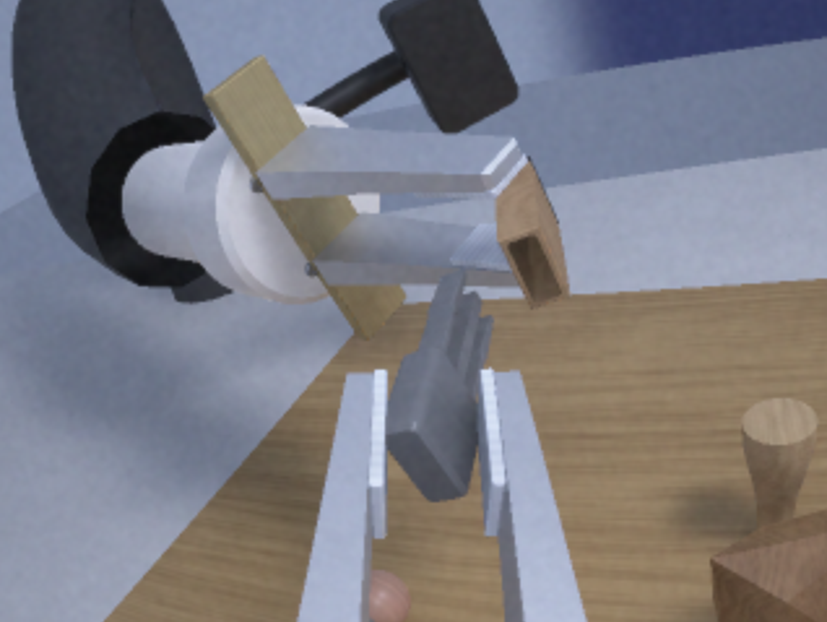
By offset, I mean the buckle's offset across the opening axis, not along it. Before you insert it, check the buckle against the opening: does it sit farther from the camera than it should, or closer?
Farther
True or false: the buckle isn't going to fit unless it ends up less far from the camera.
True
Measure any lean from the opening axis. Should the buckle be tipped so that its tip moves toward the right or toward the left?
Its tip should move toward the left.
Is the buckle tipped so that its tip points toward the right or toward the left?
Its tip points toward the right.
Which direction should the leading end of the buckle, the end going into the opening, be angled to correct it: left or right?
left
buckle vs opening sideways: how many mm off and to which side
14.6 mm, left
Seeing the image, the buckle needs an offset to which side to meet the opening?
The right
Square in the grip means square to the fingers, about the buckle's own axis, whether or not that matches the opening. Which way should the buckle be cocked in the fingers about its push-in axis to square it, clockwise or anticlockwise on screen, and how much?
clockwise, 29°
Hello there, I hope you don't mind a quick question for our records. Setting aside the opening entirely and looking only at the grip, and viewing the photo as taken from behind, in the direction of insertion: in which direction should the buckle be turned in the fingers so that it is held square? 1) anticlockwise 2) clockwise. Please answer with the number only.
2
